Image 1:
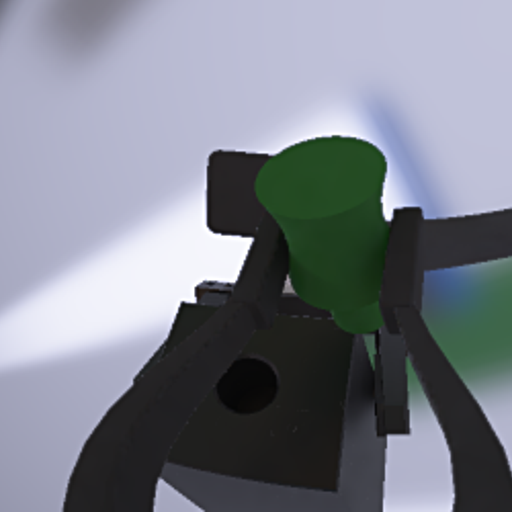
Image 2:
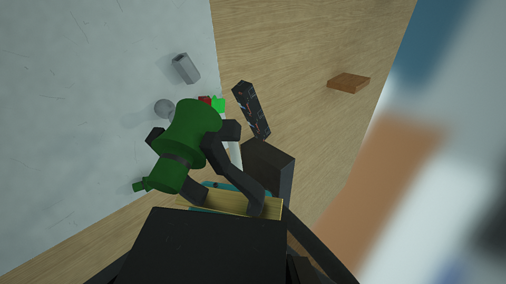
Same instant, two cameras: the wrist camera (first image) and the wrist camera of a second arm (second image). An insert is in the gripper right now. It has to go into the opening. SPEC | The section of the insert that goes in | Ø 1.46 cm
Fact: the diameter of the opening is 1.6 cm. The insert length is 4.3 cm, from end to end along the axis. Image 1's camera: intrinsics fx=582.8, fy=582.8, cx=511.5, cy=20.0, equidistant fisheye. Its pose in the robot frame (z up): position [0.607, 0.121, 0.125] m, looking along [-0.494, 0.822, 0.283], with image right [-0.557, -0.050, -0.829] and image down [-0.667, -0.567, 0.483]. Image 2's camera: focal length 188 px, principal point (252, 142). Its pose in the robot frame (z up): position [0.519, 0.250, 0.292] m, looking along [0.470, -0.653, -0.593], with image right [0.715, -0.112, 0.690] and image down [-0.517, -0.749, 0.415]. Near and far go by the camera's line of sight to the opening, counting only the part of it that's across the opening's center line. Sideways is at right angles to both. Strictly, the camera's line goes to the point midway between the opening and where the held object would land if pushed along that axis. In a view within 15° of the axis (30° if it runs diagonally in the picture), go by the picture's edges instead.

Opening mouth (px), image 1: (245, 383)
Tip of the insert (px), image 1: (362, 311)
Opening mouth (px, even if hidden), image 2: (229, 231)
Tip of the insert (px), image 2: (162, 188)
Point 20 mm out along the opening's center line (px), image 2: (238, 191)
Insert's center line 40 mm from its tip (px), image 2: (197, 120)
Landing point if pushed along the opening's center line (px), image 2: (151, 208)
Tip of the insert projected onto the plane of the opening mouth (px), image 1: (368, 331)
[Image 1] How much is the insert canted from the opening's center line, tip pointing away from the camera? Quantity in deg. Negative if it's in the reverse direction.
-6.4
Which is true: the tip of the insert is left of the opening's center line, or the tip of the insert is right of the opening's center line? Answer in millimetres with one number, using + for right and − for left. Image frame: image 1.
34.2
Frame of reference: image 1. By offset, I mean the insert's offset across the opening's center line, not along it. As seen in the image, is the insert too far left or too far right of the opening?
Too far right
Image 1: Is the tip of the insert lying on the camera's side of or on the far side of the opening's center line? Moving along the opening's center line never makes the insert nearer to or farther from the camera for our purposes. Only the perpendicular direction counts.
Far side
